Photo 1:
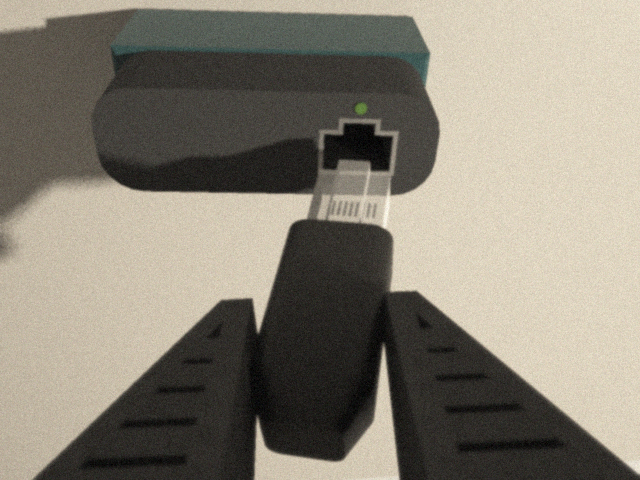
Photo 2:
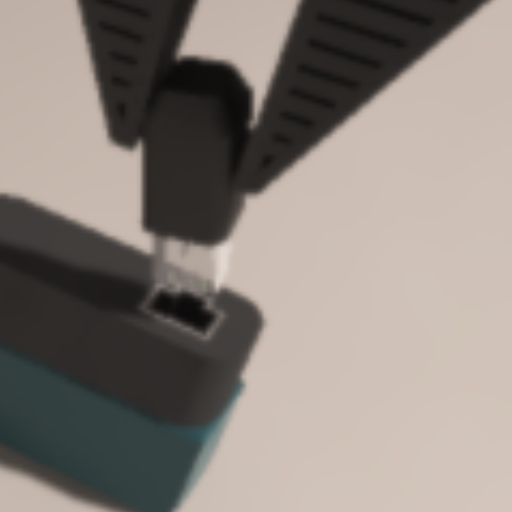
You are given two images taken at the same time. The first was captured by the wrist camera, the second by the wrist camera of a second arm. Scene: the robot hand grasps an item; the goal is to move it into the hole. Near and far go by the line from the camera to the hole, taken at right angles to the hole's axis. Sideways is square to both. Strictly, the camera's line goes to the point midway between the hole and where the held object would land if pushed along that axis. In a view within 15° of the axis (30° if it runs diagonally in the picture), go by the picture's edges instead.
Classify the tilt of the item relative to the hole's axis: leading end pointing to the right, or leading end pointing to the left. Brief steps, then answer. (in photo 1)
Leading end at (355, 185)
30 mm back along its center line: (325, 332)
If it were straight, that would be at (371, 306)
The difference has a component of 50.4 px to the left
At about 7.61 px/mm, that's 50.4 / 7.61 = 6.6 mm
Its back end leans asin(6.6 / 30) = 13° that way, so its leading end points to the right
So: Right
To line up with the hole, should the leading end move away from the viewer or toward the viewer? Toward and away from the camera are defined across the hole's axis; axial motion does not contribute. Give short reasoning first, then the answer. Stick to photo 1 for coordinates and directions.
Photo 1: leading end at (355, 185), hole at (357, 153)
Photo 2: leading end at (189, 275), hole at (182, 311)
Let g be the gap along the axis, d the offset away from photo 1's camera, and s the offset to the right in photo 1
s ≈ -1.1 mm
In photo 1 it looks 5.3 mm out along the axis: 0.47 g + 0.88 d + 0.01 s = 5.3
In photo 2 it looks 6.4 mm out along the axis: 0.77 g - 0.64 d + 0.01 s = 6.4
Solving: g = 9.2 mm, d = 1.1 mm
So: Toward
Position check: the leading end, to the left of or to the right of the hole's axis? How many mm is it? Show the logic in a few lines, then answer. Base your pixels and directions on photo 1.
Leading end at (355, 185), hole at (357, 153)
Gap along the axis ≈ 9.2 mm
Pushed straight in, it lands at (351, 159)
Its miss has a component of 6.2 px to the left
Scale that way ≈ 5.6 px/mm
Offset = 6.2 / 5.6 = 1.1 mm
So: Left, 1.1 mm
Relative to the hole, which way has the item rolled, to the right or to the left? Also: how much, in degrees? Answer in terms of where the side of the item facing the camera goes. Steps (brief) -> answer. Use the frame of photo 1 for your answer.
Across its leading end, its midline runs from (321, 183) to (390, 188)
Matched to the hole, that would run from (321, 181) to (389, 190)
So it's rolled about 4° to the left
So: Left, 4°
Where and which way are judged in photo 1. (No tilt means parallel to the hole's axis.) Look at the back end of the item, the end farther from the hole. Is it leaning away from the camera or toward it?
Away
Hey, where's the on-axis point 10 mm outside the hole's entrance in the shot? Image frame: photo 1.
(361, 181)
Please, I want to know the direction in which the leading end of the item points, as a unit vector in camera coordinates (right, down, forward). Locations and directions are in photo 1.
[0.17, -0.72, 0.67]
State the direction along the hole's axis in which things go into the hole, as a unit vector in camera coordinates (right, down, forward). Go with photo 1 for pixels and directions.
[-0.02, -0.59, 0.81]
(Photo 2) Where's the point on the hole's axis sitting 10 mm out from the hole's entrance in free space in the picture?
(198, 270)
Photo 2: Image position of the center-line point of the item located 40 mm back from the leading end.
(198, 104)
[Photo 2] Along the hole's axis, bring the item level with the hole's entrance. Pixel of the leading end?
(175, 313)
